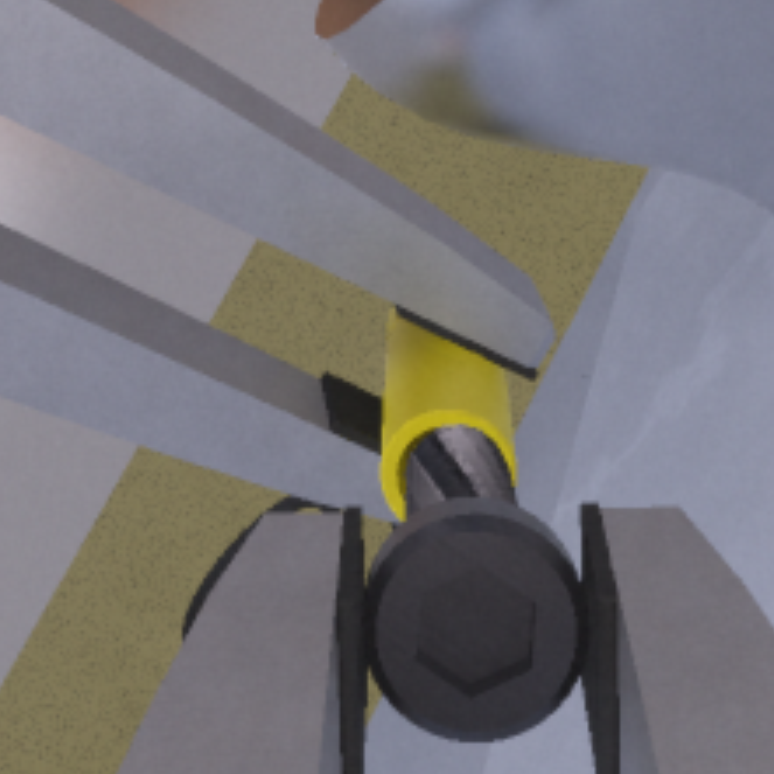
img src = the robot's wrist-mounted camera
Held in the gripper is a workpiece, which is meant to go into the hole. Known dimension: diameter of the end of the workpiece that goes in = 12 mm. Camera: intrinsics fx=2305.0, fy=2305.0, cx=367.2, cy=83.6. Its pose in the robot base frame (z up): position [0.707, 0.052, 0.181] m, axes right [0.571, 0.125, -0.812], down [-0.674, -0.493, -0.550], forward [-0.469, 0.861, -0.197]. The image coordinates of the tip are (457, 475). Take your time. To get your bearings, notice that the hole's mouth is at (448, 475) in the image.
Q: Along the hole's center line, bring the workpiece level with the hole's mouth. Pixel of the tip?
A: (456, 449)

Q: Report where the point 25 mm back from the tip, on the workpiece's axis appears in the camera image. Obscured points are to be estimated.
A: (462, 515)

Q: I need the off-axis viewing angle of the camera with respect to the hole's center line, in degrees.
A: 20 deg

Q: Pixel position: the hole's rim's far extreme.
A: (450, 525)

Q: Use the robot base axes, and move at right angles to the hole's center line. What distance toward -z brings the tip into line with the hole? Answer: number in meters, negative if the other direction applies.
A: 0.0011

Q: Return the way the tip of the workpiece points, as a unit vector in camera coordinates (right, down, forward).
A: [0.02, 0.01, 1.00]

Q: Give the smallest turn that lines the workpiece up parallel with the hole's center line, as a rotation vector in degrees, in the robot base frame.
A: [6, 1, -9]

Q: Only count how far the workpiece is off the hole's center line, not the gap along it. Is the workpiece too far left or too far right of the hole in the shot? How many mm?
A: Right, 1.0 mm

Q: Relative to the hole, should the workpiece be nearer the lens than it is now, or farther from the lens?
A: Farther

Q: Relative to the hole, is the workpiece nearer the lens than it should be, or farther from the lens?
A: Nearer

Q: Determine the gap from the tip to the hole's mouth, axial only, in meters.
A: 0.0086 m

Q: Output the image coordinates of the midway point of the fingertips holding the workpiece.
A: (472, 596)

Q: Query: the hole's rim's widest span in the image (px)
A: 104 px

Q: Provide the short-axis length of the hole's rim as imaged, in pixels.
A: 99 px

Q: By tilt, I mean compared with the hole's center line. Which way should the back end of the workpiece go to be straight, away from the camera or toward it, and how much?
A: Away from the camera, 11 degrees.

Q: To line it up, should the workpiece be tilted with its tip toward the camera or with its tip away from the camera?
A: Tilt it 11° with its tip toward the camera.

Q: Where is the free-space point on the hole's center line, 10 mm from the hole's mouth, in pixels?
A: (449, 506)

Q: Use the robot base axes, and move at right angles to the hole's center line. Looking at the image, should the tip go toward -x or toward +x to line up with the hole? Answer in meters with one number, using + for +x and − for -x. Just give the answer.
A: -0.0029

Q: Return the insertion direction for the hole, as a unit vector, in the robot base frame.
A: [-0.32, 0.94, -0.11]

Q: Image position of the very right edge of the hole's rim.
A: (500, 473)

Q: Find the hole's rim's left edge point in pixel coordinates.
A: (396, 477)
